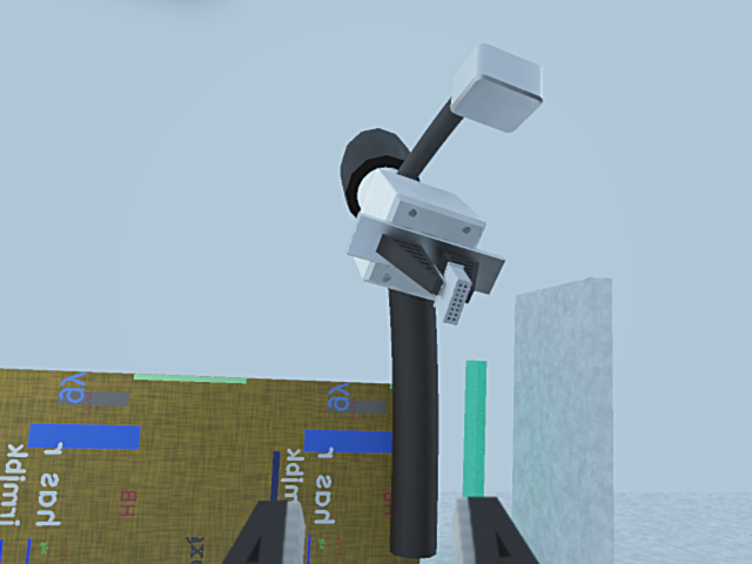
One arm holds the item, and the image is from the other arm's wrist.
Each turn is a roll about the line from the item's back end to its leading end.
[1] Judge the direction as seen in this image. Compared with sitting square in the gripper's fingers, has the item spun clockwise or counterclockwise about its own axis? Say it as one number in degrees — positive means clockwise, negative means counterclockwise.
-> -4.1
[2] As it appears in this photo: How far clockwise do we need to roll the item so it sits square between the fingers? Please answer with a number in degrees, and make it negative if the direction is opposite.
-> 4.1
